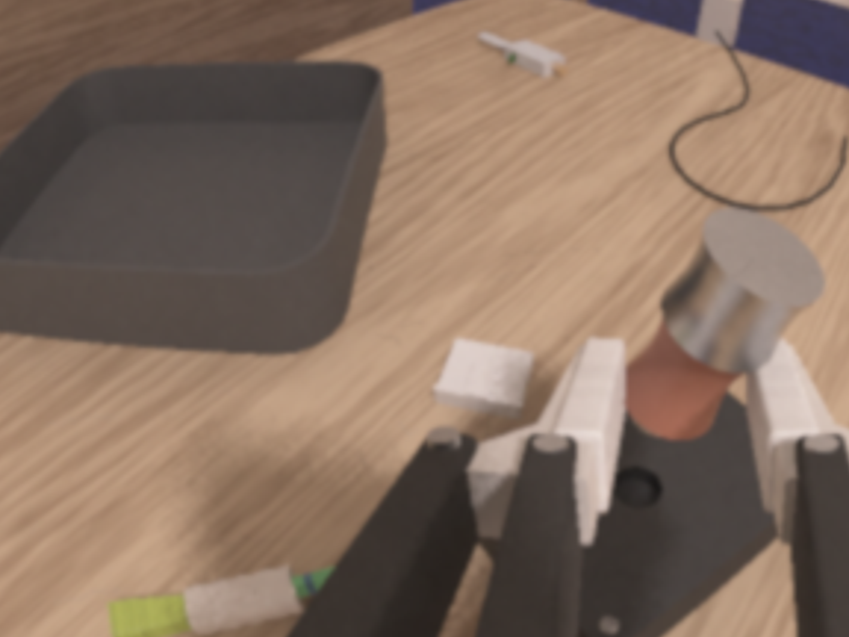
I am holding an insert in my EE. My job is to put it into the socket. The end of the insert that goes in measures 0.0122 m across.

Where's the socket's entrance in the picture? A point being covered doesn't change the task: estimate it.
(637, 487)

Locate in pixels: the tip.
(654, 414)

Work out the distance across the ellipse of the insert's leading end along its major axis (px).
52 px

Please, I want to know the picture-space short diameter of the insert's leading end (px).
38 px

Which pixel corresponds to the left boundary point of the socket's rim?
(612, 481)

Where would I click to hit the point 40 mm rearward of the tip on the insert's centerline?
(746, 282)

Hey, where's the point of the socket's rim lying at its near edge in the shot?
(633, 507)

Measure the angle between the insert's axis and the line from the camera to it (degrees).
42°

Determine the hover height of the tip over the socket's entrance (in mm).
45.7 mm

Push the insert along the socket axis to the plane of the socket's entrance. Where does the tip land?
(631, 521)

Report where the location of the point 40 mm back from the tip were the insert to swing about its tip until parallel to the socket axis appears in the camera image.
(685, 265)

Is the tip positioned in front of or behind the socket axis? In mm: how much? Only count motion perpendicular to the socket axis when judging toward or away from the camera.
in front, 10.8 mm

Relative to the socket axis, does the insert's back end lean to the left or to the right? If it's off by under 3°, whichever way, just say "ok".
right

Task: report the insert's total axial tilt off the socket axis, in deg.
15°

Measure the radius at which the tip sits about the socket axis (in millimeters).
10.8 mm
